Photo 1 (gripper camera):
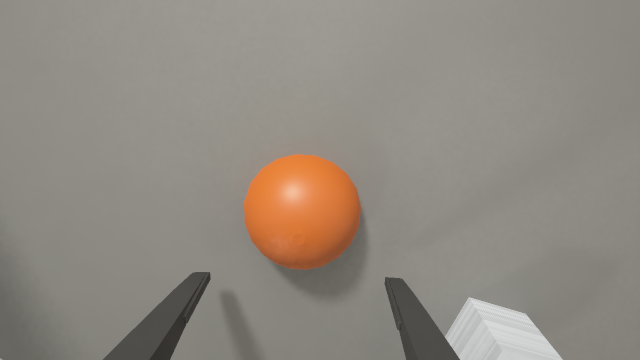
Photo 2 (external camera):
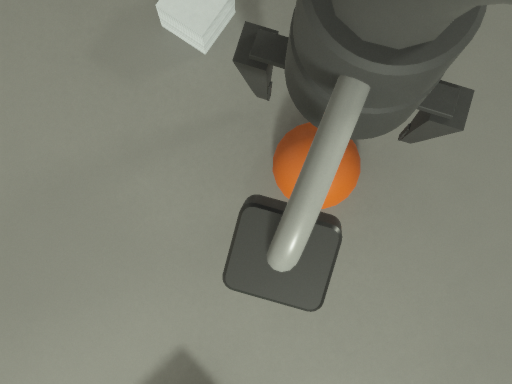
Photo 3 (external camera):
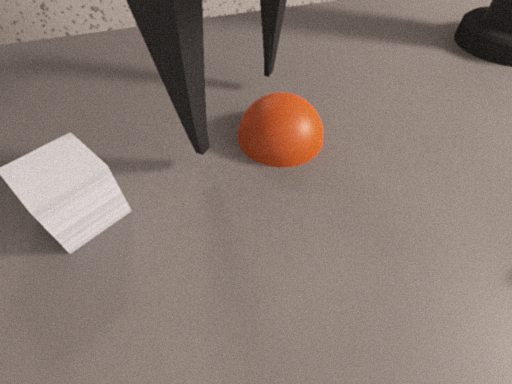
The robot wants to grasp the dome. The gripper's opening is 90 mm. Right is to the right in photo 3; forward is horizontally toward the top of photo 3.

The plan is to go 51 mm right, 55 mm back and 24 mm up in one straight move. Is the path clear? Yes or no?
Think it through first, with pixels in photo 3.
Path of the gripper's tip: [240, 107] to [330, 132]
Height above the table: 14 mm to 38 mm
Nothing is in the way.
Answer: Yes
